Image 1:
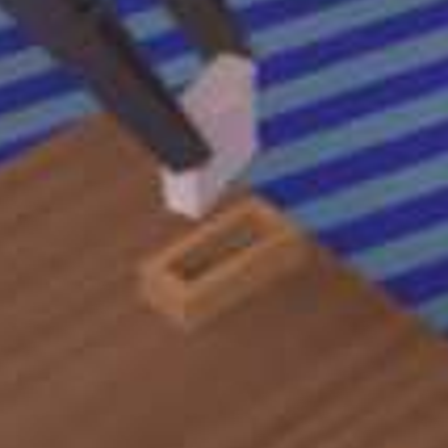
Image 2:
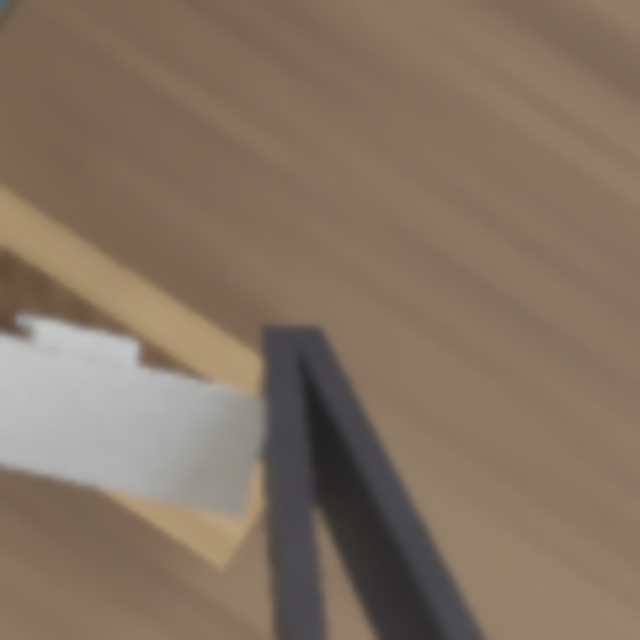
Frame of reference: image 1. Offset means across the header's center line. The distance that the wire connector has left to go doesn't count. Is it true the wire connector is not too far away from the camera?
No
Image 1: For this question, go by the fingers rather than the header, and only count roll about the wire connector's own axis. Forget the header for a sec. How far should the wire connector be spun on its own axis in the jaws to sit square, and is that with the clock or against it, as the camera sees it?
14 degrees against the clock
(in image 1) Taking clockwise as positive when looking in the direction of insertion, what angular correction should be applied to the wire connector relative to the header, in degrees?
20°
